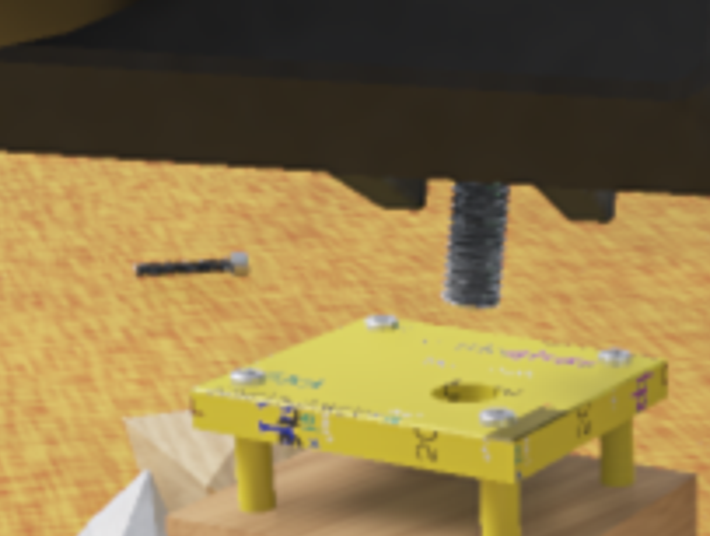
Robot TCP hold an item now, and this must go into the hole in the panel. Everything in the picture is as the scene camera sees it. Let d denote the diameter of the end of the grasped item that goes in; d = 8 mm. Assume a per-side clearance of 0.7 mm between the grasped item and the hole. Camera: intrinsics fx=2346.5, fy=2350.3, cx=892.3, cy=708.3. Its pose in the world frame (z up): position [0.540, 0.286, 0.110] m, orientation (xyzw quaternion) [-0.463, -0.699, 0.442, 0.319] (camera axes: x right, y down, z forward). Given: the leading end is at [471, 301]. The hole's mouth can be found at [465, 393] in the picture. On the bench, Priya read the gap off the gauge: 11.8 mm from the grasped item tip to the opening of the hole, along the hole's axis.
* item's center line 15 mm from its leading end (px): [480, 191]
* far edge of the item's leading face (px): [471, 293]
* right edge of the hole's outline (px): [501, 392]
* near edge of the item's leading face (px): [471, 310]
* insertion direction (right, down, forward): [-0.04, 0.91, 0.41]
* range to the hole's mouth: 32.4 cm
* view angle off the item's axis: 74°
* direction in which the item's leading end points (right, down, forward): [-0.16, 0.90, 0.41]
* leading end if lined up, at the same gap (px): [462, 307]
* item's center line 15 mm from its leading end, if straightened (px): [467, 189]
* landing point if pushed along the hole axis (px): [474, 387]
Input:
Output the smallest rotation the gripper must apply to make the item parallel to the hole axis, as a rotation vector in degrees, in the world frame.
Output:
[7, 2, 0]
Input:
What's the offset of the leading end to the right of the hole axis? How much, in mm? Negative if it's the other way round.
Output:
1
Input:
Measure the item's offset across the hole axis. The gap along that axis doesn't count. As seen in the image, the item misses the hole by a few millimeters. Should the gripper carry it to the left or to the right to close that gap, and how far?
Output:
To the left, 1 mm
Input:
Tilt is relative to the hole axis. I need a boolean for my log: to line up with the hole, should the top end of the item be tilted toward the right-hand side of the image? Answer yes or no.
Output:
no
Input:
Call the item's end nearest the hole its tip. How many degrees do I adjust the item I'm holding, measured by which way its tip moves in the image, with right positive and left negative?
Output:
7°
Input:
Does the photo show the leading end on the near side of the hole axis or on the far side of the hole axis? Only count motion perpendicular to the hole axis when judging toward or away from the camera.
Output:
far side
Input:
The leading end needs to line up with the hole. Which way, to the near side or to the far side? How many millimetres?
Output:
near side, 3 mm
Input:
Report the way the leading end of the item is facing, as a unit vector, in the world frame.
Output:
[0.03, -0.12, -0.99]
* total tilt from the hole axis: 7°
